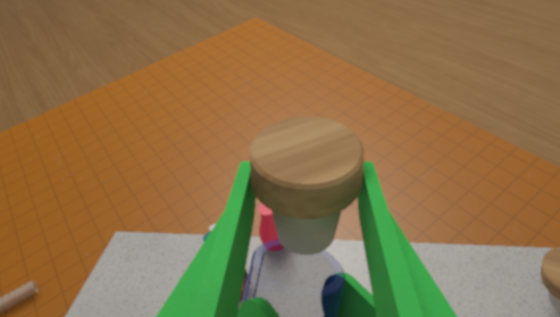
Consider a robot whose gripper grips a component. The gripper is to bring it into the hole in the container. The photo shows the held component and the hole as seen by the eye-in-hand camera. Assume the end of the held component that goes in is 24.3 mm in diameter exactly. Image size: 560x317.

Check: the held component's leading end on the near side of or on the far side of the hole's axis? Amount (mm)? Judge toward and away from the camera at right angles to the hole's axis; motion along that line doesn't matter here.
Far side, 0.4 mm
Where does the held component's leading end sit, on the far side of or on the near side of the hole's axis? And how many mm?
Far side, 0.4 mm
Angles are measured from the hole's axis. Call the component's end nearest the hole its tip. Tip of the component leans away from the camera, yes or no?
Yes
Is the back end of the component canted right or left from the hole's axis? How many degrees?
Left, 8.8°
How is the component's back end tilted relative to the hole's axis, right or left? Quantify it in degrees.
Left, 8.8°
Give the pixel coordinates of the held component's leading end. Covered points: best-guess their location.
(306, 231)
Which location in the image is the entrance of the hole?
(298, 264)
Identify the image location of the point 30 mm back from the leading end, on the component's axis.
(306, 159)
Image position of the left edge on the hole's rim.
(262, 255)
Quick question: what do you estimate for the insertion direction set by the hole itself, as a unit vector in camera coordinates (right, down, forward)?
[-0.21, 0.97, 0.12]
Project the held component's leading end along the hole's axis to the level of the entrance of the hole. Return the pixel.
(298, 263)
